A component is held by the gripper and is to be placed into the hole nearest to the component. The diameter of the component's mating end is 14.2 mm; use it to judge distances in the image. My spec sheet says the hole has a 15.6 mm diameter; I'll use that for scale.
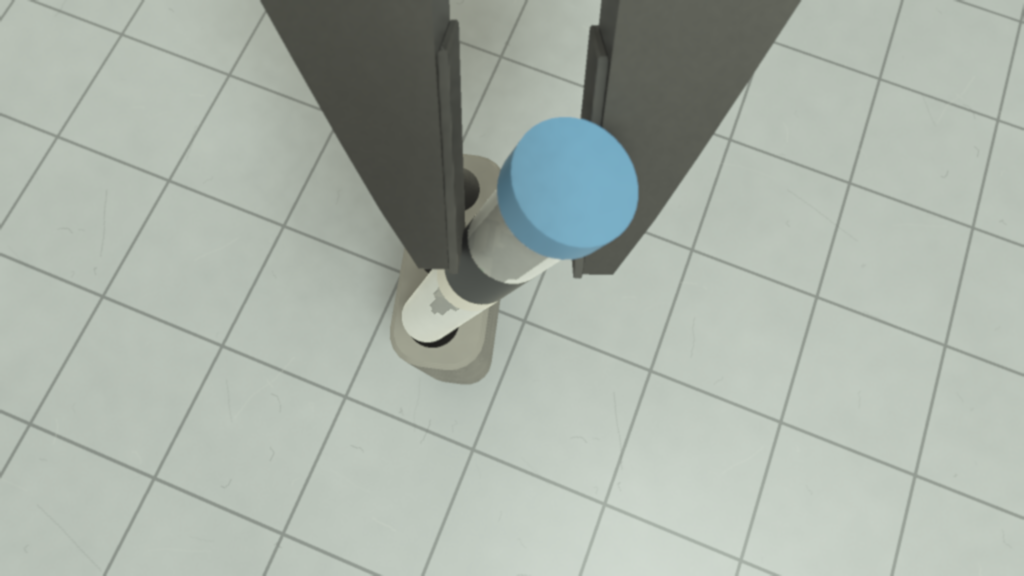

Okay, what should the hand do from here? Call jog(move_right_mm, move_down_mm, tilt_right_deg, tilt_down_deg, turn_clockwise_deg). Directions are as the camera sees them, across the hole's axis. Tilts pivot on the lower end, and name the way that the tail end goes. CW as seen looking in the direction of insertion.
jog(0.7, -0.2, -18, 0, 0)
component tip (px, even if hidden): x=426, y=317
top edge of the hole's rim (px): x=434, y=296
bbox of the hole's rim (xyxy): [407, 296, 459, 348]
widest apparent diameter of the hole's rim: 53 px
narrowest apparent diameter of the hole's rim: 51 px
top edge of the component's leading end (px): x=427, y=295
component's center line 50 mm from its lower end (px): x=469, y=278
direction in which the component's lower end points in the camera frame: [-0.32, 0.21, 0.92]
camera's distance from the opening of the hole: 18.1 cm
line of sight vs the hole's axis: 12°
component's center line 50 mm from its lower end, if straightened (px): x=392, y=274
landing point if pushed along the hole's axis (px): x=430, y=322
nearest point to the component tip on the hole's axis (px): x=429, y=316
